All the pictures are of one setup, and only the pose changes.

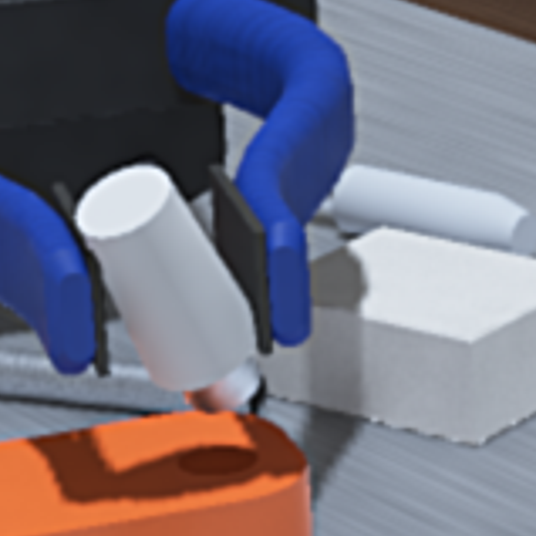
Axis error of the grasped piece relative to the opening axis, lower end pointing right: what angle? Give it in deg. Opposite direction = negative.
19.7
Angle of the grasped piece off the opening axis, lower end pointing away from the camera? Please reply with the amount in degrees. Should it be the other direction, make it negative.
18.7
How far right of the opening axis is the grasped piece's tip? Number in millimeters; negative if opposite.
2
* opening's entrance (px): (217, 460)
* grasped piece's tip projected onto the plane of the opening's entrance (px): (230, 467)
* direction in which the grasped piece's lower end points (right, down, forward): [0.39, 0.68, 0.63]

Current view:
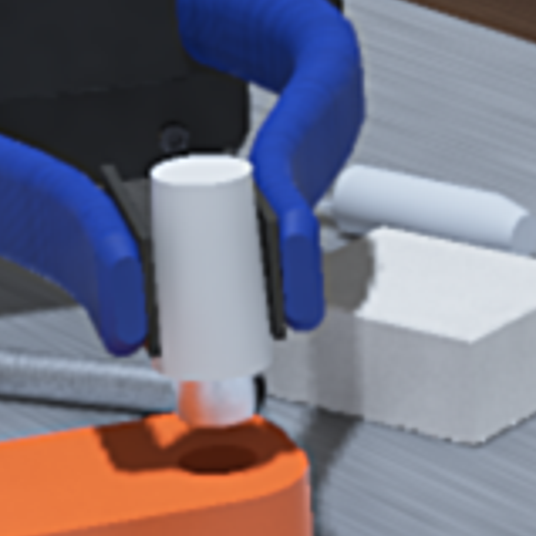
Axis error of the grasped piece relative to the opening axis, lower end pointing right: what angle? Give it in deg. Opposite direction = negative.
-0.6
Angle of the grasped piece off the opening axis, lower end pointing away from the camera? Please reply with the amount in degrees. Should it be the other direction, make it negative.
-2.0
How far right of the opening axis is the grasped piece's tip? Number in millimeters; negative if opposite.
0
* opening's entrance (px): (217, 460)
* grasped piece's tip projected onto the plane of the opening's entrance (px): (218, 460)
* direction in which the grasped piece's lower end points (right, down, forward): [0.05, 0.93, 0.36]

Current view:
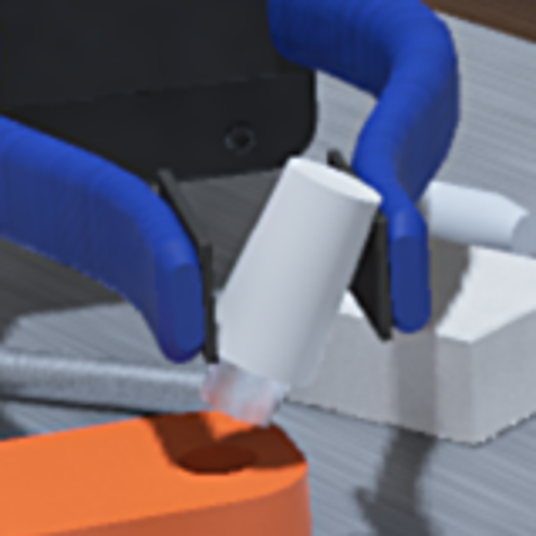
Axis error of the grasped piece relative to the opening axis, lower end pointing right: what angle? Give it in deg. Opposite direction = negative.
-26.6
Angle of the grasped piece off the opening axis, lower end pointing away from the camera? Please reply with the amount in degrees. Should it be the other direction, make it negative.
-5.7
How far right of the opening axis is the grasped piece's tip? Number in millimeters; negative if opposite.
3
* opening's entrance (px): (217, 460)
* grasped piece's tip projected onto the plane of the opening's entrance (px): (238, 458)
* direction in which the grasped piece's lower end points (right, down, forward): [-0.39, 0.88, 0.27]

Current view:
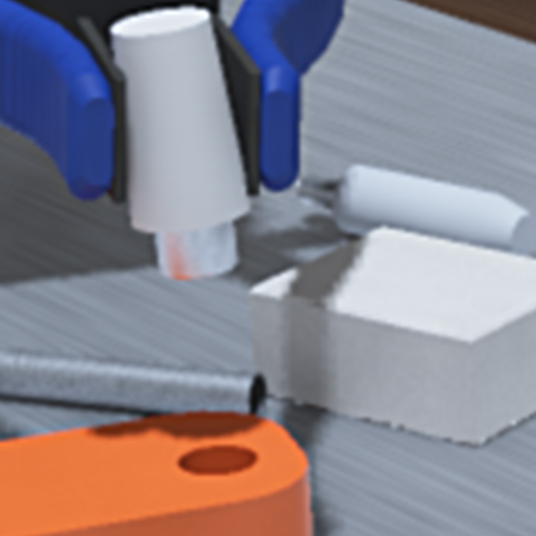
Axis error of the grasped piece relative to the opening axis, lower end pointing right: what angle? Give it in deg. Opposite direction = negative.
4.9
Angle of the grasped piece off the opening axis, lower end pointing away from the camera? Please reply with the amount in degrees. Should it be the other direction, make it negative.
-3.8
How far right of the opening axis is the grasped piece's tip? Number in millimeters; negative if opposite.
-1
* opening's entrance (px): (217, 460)
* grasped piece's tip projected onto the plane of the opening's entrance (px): (211, 434)
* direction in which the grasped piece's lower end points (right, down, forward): [0.15, 0.93, 0.33]

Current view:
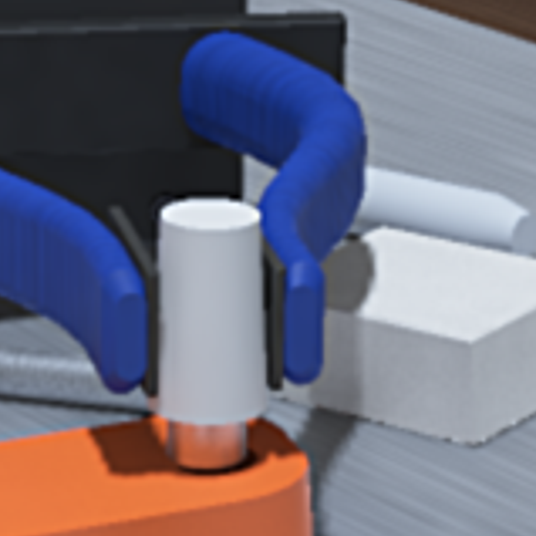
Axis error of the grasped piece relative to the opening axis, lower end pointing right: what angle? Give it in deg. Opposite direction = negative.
-4.8
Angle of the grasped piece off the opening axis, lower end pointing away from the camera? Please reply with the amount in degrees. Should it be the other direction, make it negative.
-1.6
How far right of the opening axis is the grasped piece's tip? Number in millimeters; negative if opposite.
-2
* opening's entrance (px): (217, 460)
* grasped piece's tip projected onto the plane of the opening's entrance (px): (206, 460)
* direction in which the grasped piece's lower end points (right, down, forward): [-0.02, 0.93, 0.37]

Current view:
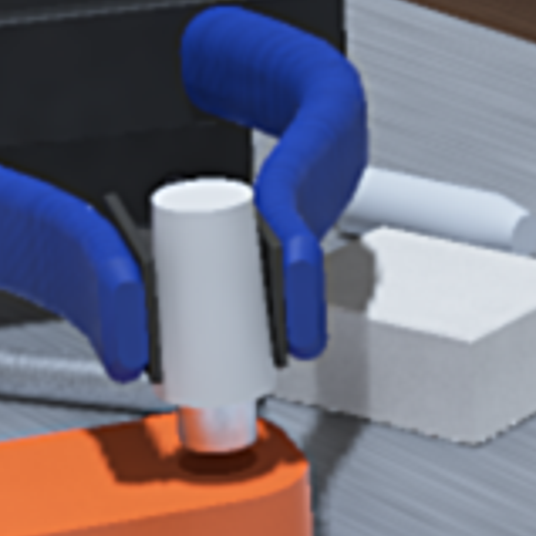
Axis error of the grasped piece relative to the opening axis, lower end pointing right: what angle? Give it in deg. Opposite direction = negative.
-0.3
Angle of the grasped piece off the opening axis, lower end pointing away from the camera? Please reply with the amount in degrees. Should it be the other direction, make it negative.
-1.1
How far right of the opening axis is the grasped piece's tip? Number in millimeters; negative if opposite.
0
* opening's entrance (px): (217, 460)
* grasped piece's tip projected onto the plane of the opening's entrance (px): (220, 468)
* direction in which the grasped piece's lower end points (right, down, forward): [0.06, 0.92, 0.38]

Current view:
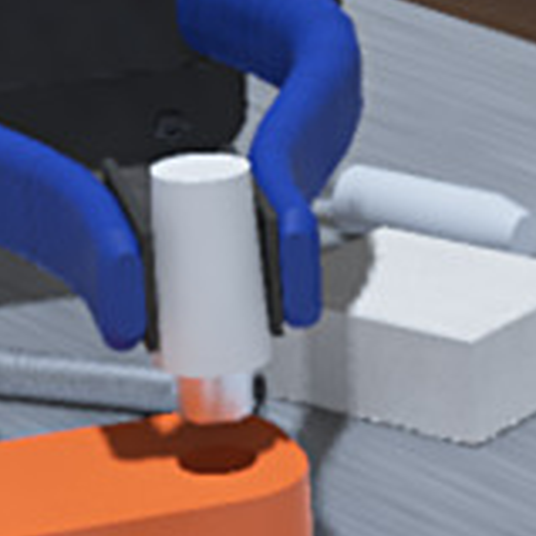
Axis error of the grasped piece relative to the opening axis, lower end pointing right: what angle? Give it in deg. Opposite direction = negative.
-0.5
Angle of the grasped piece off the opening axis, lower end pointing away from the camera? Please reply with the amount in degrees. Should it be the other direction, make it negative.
-2.7
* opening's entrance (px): (217, 460)
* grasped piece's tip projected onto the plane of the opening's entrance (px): (217, 449)
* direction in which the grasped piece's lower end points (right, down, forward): [0.06, 0.94, 0.35]
